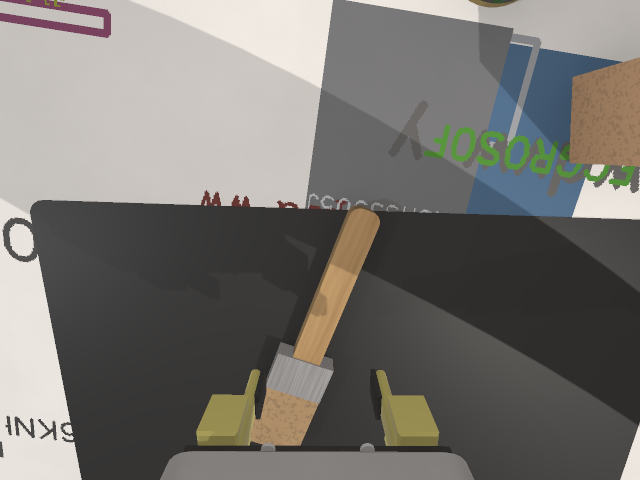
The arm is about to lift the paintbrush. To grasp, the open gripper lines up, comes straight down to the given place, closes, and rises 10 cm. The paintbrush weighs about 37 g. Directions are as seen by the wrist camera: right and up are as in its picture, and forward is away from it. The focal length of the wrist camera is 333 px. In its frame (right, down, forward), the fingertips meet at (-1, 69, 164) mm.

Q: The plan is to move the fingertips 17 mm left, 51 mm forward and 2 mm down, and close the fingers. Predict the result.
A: It's held firmly, and lifts cleanly.

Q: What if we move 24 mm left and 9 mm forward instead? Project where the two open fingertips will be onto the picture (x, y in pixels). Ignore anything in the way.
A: (222, 371) and (321, 372)
